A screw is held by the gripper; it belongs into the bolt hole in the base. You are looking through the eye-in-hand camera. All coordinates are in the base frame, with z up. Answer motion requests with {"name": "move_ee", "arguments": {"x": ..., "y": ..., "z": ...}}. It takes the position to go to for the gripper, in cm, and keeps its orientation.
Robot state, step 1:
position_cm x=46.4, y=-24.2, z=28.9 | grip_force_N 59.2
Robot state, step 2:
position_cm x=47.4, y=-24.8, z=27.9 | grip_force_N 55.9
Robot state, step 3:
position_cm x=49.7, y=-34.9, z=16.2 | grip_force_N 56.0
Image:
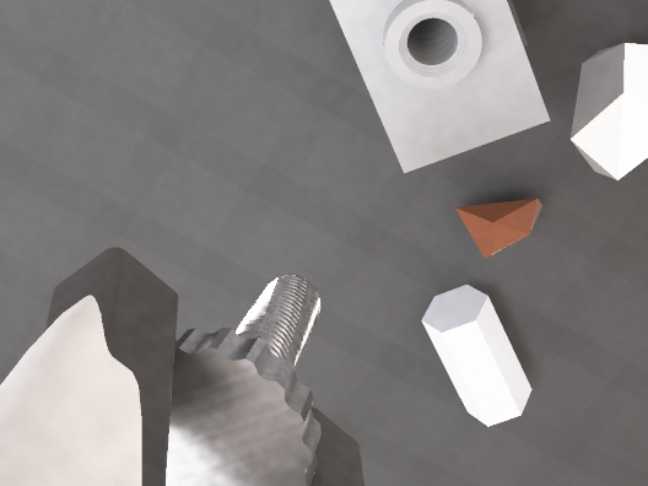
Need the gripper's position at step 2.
x=47.4, y=-24.8, z=27.9
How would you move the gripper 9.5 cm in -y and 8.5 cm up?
{"name": "move_ee", "arguments": {"x": 49.7, "y": -44.4, "z": 24.7}}
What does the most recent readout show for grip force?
56.0 N
